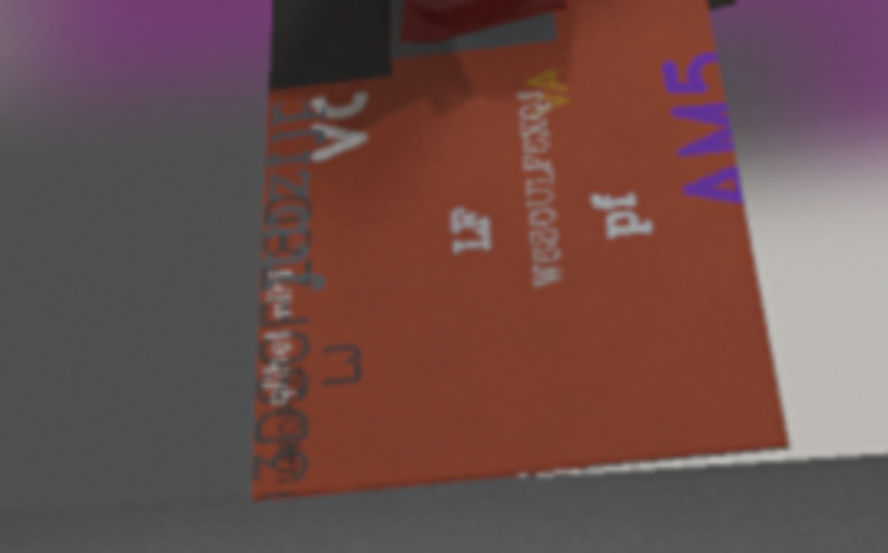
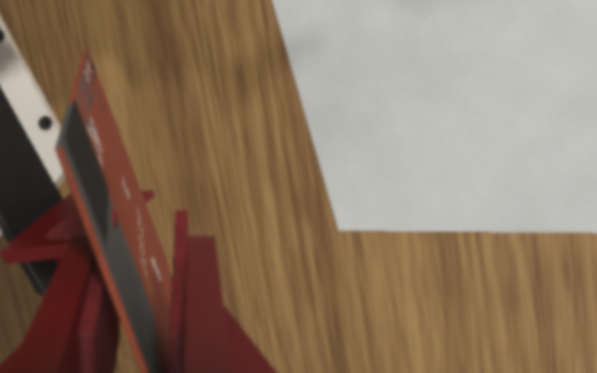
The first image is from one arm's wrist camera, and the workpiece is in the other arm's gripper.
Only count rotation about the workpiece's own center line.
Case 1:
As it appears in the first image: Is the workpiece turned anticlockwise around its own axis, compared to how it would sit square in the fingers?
No

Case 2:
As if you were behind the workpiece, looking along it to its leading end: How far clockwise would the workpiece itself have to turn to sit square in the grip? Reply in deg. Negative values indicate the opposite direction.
20

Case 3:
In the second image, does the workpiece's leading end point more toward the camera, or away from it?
Away
